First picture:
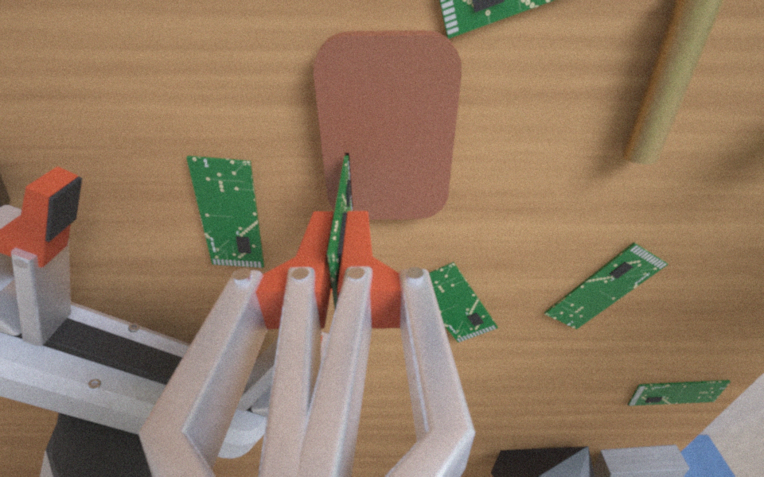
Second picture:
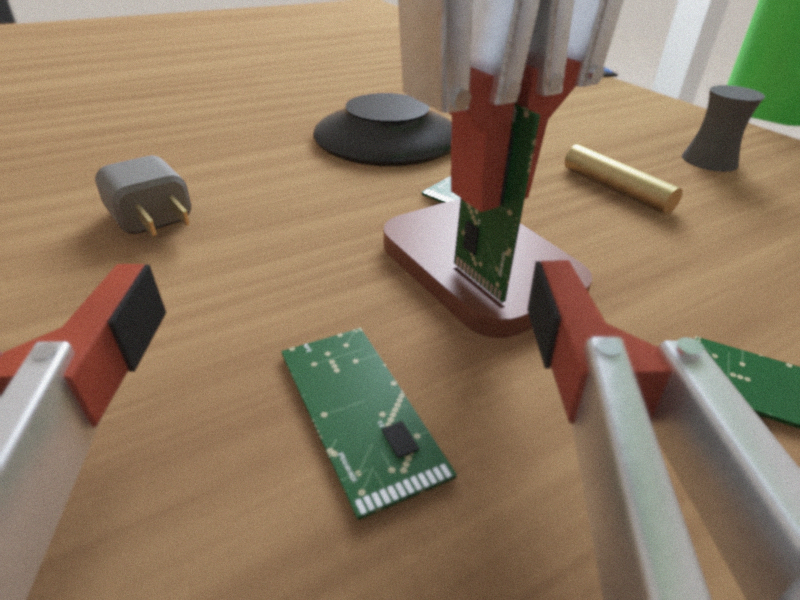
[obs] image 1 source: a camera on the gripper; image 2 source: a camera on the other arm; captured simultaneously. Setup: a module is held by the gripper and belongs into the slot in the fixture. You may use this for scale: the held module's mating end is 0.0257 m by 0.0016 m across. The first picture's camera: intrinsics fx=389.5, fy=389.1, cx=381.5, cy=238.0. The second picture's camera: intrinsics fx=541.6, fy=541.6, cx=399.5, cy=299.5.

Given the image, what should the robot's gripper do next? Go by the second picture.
It's lined up and straight, so slide it straight in.
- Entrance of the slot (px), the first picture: (348, 182)
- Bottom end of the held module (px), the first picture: (348, 184)
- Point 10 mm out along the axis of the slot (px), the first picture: (347, 194)
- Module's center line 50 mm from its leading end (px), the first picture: (337, 266)
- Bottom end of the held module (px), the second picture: (478, 282)
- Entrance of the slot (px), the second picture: (477, 286)
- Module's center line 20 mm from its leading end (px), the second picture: (485, 229)
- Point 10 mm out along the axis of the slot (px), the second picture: (481, 261)
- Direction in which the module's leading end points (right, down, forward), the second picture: [-0.03, 0.79, 0.61]
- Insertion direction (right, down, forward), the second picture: [-0.03, 0.79, 0.61]
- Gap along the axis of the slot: 1.9 mm
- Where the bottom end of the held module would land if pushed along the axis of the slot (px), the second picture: (477, 286)
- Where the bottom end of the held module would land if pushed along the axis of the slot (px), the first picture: (348, 182)
